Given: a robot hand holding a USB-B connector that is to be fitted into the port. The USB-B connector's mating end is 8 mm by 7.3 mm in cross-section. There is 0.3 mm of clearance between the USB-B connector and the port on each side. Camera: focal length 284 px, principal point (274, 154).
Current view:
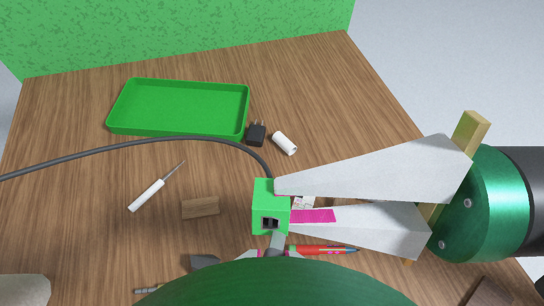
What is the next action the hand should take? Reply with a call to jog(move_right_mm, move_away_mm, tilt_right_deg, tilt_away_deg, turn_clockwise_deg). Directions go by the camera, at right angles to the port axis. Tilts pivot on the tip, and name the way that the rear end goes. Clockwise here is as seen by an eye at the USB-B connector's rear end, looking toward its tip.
jog(-4.4, -8.1, 9, 0, -11)
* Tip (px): (278, 236)
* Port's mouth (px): (270, 223)
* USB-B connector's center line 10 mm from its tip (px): (275, 251)
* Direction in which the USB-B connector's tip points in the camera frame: [0.18, -0.57, 0.80]
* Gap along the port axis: 1.6 mm
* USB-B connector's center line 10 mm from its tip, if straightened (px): (278, 252)
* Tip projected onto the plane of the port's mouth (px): (278, 233)
